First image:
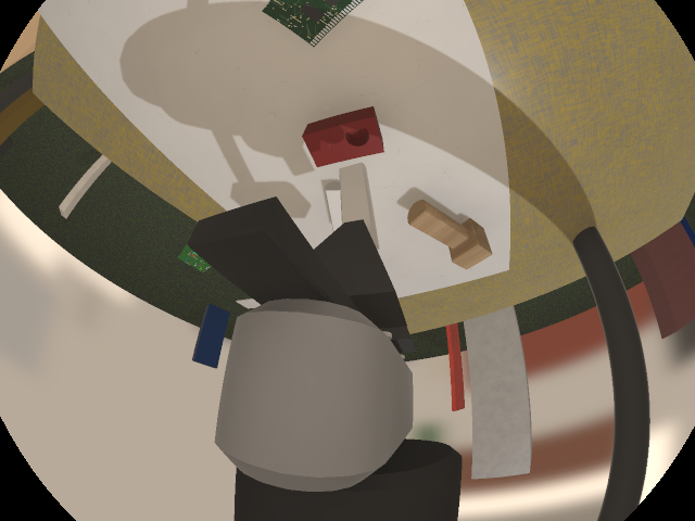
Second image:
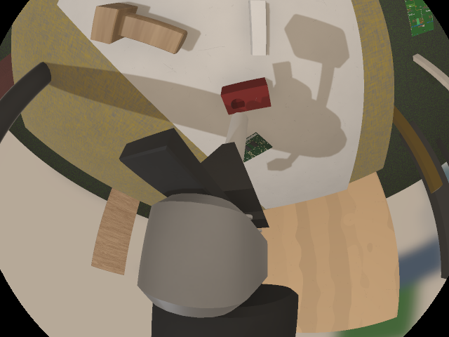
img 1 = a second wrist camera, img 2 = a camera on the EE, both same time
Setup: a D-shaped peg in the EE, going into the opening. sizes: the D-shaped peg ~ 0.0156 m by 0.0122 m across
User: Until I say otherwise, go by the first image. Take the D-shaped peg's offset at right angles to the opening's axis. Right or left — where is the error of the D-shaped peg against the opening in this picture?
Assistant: Left
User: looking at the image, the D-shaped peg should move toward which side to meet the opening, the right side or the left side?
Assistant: the right side
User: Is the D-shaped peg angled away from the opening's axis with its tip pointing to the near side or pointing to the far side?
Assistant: Near side
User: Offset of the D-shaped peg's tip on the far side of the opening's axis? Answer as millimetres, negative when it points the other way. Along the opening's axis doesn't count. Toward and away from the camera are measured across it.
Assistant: 6
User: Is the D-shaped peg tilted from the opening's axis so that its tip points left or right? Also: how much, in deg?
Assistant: 7° left
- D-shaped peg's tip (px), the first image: (352, 170)
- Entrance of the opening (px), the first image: (357, 136)
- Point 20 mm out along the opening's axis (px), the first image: (356, 151)
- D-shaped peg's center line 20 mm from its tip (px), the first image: (355, 195)
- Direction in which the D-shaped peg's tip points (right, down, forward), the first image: [-0.06, -0.83, 0.55]
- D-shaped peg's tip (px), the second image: (239, 119)
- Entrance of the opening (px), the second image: (238, 104)
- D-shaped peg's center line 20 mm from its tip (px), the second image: (237, 132)
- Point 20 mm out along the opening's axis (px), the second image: (238, 115)
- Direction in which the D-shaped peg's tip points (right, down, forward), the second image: [0.17, -0.74, 0.65]
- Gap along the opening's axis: 33 mm
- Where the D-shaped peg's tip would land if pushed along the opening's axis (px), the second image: (239, 100)
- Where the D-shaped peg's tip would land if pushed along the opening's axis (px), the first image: (354, 143)
